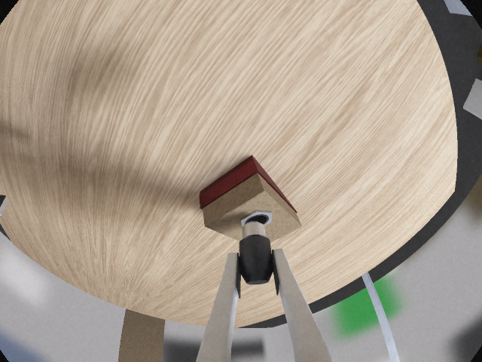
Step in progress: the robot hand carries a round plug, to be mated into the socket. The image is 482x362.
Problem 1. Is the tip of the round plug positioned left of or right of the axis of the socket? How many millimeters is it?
left, 4 mm
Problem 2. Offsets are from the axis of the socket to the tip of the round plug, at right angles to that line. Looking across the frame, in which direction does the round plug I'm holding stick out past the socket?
To the left.
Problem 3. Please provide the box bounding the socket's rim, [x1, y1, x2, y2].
[246, 215, 266, 226]
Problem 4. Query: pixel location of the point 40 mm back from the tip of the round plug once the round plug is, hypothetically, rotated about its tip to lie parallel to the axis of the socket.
(268, 278)
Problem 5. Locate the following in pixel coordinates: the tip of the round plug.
(253, 225)
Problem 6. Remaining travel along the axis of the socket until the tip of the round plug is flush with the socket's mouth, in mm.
8 mm
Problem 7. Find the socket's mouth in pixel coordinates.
(257, 221)
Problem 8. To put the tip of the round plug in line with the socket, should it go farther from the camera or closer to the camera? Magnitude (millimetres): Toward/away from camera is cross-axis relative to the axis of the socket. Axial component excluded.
farther, 10 mm
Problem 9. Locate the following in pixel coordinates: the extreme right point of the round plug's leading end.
(260, 224)
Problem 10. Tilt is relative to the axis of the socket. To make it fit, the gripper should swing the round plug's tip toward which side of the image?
Left
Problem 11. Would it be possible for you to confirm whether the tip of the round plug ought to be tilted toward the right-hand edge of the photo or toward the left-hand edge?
It ought to be tilted toward the left-hand edge.
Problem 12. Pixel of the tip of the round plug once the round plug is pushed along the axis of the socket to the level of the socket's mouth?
(250, 216)
